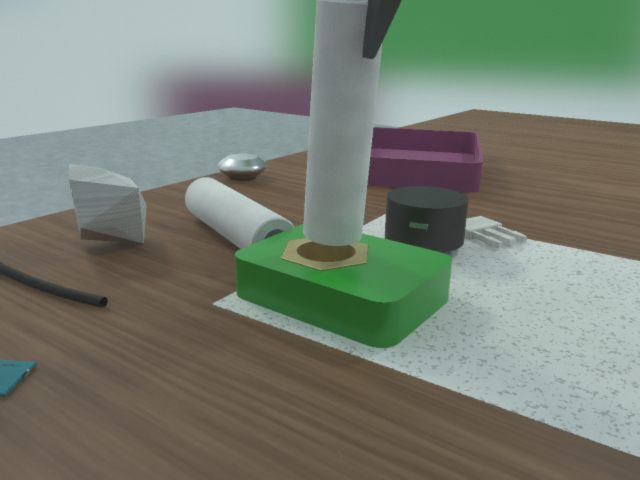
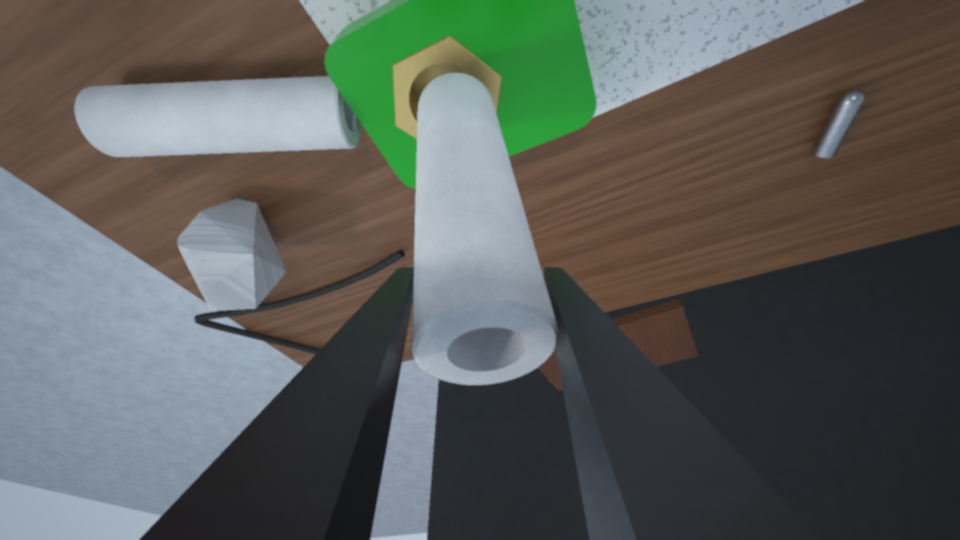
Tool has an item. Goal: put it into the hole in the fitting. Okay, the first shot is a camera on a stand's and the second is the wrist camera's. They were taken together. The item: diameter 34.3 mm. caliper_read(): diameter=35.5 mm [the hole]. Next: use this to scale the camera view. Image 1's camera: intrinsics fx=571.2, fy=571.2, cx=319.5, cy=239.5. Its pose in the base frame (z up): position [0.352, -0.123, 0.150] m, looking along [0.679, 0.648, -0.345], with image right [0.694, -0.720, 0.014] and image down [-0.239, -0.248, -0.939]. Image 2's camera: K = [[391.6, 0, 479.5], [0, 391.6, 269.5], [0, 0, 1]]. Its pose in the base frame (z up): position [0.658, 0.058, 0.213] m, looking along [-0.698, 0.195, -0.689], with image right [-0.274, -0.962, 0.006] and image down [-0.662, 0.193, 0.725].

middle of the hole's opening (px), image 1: (326, 250)
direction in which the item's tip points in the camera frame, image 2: [-0.10, -0.72, 0.69]
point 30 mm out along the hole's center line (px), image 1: (327, 202)
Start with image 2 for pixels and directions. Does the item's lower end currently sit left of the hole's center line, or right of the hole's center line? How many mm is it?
right, 4.9 mm
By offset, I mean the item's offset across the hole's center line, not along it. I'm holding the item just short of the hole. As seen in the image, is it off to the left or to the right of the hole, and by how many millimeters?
To the right, 4.9 mm
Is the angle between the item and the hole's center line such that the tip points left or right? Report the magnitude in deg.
left, 5.2°
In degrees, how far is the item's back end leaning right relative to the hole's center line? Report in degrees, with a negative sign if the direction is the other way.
5.2
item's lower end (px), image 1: (332, 233)
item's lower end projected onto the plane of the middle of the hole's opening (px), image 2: (457, 100)
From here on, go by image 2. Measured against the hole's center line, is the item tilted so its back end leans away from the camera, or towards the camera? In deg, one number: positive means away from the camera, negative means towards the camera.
-1.2
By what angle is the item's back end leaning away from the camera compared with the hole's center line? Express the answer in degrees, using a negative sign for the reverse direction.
-1.2
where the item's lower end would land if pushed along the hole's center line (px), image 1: (332, 253)
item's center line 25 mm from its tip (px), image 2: (459, 139)
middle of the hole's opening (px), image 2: (446, 103)
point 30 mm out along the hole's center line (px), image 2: (442, 133)
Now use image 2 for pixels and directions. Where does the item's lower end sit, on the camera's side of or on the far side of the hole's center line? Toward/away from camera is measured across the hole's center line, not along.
camera's side
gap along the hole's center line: 12.5 mm
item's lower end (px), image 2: (456, 112)
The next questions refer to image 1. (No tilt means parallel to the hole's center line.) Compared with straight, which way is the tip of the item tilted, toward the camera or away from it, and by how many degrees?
Away from the camera, 4.4°
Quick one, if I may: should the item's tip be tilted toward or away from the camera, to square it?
Toward
